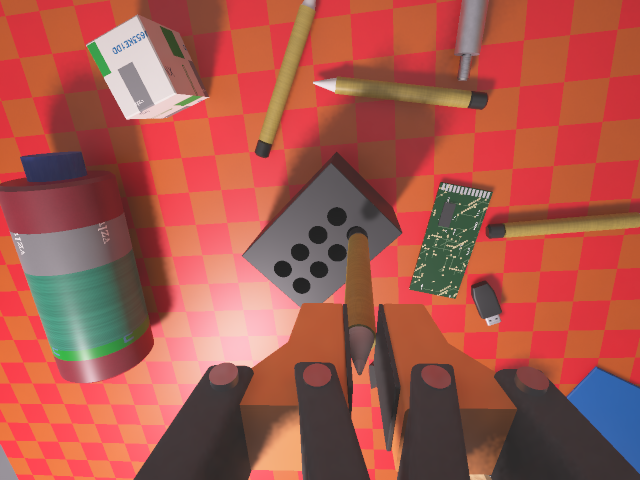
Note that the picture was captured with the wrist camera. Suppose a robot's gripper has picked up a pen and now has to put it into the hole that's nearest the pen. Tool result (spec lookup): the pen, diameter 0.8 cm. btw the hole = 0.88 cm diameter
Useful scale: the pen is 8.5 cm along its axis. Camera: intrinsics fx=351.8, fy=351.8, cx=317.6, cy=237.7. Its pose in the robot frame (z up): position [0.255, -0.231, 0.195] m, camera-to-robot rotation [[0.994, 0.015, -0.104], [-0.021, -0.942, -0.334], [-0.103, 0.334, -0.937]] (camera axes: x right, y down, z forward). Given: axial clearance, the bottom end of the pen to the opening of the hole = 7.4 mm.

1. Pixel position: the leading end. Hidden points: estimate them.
(358, 235)

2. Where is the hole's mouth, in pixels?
(356, 235)

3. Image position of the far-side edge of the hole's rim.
(356, 244)

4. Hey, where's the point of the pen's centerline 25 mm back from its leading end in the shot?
(358, 258)

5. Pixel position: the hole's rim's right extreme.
(366, 235)

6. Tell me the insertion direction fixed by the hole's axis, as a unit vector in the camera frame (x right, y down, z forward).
[0.10, -0.33, 0.94]

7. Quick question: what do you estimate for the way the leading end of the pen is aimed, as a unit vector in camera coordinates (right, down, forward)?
[0.10, -0.33, 0.94]

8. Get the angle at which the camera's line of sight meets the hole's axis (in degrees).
19.1

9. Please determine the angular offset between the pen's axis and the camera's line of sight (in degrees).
19.1

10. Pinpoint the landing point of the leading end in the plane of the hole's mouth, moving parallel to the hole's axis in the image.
(358, 230)

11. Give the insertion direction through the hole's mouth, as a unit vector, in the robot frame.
[0.00, 0.00, -1.00]

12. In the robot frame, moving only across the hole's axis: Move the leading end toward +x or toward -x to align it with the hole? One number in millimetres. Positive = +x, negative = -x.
-0.8

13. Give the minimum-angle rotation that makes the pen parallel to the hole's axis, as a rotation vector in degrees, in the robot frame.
[0, 0, 0]

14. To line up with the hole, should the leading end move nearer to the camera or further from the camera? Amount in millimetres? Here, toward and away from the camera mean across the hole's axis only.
2.4 mm further

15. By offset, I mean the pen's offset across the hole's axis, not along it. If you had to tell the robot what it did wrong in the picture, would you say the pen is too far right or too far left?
I'd say it's too far right.

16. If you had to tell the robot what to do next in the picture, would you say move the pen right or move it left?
I'd say move it left.
